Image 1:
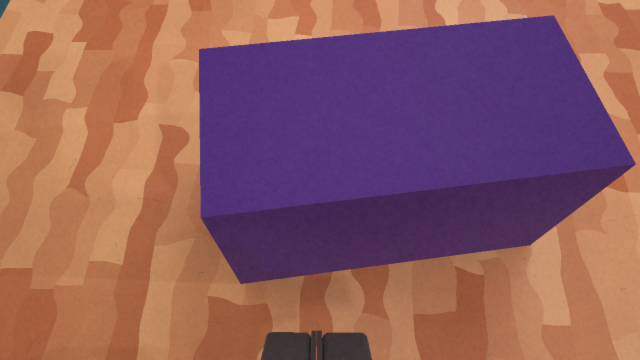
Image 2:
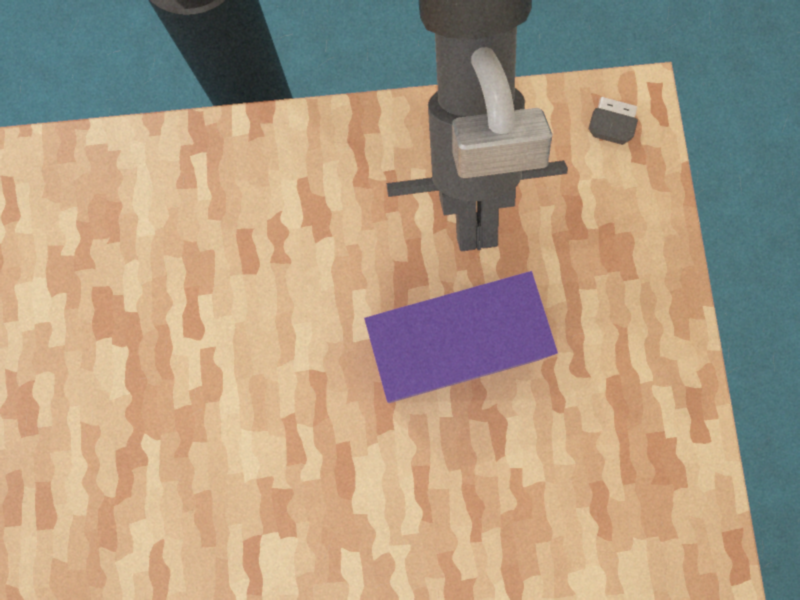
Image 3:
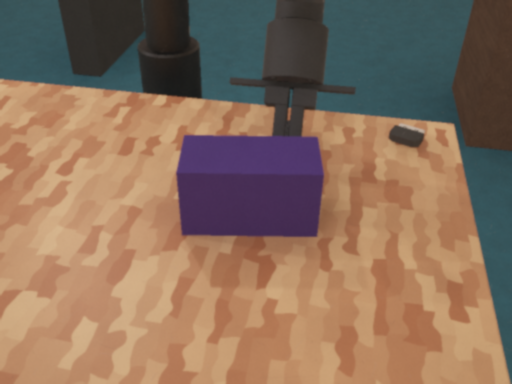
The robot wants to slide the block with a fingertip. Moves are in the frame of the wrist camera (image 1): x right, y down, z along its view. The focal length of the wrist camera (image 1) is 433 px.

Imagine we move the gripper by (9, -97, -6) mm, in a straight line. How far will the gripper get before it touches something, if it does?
About 34 mm

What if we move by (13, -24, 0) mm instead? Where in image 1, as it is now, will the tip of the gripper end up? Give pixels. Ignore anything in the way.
(362, 276)
